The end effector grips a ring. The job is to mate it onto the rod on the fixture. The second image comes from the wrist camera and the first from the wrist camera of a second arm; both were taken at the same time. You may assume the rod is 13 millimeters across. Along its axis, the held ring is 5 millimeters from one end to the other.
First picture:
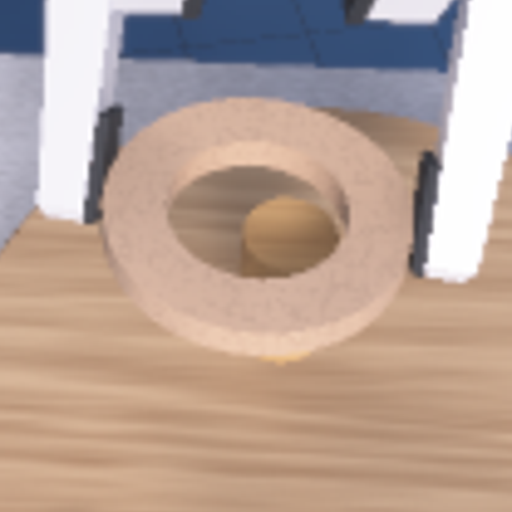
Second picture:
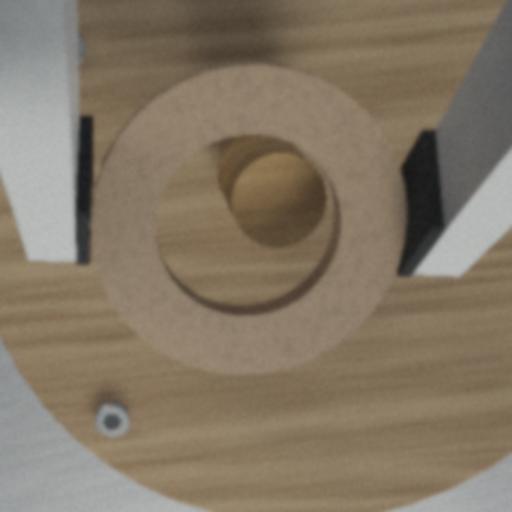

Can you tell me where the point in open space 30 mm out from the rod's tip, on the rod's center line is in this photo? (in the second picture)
(320, 257)
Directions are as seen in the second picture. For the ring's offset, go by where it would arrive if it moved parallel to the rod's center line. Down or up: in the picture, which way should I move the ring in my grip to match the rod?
up
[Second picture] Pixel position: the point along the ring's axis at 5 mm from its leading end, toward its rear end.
(248, 227)
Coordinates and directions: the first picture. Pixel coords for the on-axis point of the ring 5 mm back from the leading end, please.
(257, 207)
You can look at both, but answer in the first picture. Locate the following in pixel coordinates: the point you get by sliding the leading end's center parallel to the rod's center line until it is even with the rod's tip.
(253, 240)
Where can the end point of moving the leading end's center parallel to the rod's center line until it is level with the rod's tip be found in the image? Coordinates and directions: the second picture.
(242, 216)
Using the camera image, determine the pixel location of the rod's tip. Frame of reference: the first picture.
(291, 234)
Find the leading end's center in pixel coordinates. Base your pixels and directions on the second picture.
(244, 219)
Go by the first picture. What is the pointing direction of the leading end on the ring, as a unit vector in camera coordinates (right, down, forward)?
[-0.01, 0.69, 0.72]
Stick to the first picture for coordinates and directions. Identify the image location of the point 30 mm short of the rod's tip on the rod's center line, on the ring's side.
(315, 77)
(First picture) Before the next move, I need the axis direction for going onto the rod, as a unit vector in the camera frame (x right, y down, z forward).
[-0.01, 0.69, 0.72]
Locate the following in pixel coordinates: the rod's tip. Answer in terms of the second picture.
(279, 201)
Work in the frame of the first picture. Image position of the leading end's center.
(254, 231)
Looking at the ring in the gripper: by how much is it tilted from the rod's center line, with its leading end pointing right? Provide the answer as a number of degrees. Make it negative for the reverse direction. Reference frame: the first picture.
0
